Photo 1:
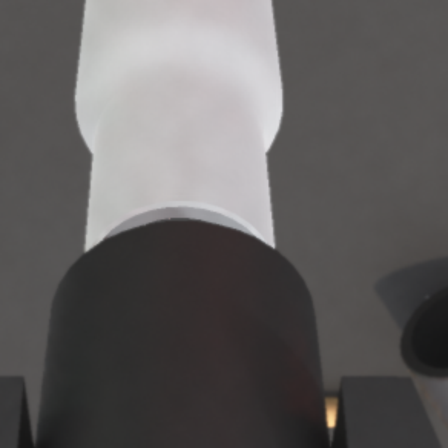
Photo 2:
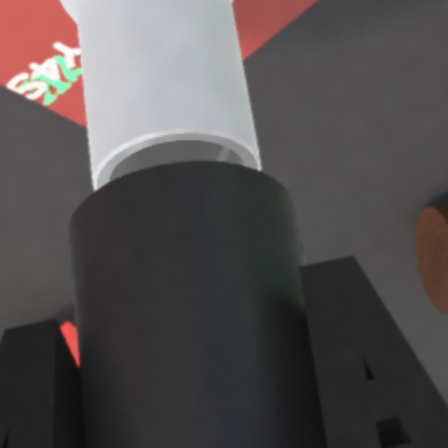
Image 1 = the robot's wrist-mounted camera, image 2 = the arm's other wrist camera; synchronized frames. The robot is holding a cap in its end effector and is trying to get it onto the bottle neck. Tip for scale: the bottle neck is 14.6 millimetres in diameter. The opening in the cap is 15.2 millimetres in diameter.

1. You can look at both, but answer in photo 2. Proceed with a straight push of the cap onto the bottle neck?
Yes. It's lined up and straight, so guide it straight on.

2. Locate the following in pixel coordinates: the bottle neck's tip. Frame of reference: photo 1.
[180, 281]

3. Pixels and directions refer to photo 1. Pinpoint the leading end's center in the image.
[182, 322]

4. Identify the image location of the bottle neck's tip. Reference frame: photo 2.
[177, 178]

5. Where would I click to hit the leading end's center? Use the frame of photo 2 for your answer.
[181, 221]

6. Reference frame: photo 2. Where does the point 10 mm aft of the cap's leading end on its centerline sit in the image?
[196, 329]

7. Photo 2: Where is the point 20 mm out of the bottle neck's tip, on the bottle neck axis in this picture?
[207, 397]

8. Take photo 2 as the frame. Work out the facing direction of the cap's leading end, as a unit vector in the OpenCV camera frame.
[-0.08, -0.75, 0.65]

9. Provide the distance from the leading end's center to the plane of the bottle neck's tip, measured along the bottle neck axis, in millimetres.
4.3

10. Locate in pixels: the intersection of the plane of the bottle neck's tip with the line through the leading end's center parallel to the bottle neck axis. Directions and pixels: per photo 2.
[175, 178]

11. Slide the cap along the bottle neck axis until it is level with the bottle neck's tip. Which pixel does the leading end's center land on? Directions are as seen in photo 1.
[182, 283]
